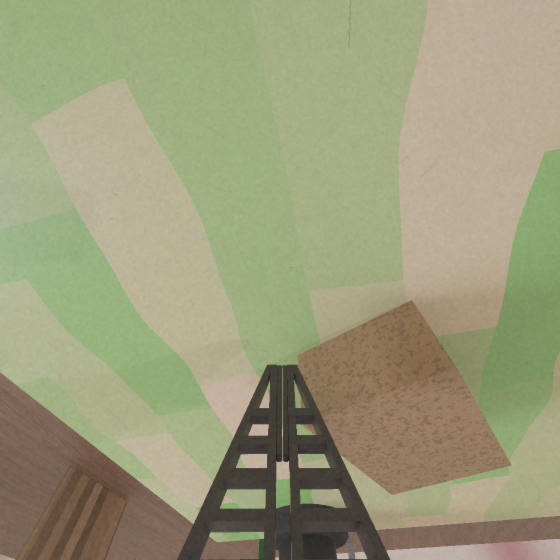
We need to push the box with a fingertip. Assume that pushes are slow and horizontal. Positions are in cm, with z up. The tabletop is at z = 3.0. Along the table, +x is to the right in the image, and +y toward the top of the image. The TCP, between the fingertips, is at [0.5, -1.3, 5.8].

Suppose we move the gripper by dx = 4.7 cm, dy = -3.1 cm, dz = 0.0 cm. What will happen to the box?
It slides along with almost no turn.

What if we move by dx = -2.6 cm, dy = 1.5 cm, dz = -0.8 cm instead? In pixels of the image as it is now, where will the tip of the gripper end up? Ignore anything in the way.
[222, 329]

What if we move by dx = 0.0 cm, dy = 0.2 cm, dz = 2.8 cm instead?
[282, 430]

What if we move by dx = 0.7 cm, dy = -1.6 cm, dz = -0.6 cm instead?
[295, 378]

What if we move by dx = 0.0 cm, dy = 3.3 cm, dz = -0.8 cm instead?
[282, 297]
